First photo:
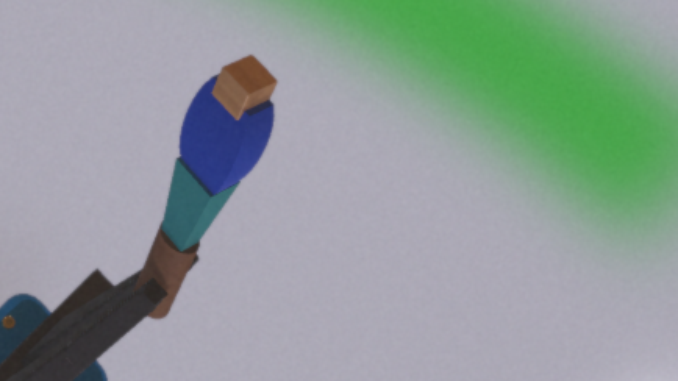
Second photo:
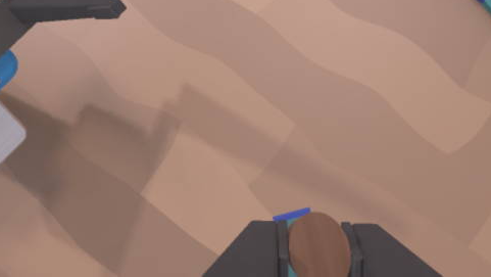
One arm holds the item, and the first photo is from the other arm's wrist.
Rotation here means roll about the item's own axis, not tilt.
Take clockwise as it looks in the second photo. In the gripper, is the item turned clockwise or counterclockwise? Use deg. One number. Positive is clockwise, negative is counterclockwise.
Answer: -16
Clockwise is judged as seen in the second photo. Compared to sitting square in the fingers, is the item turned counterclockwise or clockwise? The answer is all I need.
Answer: counterclockwise
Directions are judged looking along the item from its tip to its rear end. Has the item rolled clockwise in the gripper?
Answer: yes
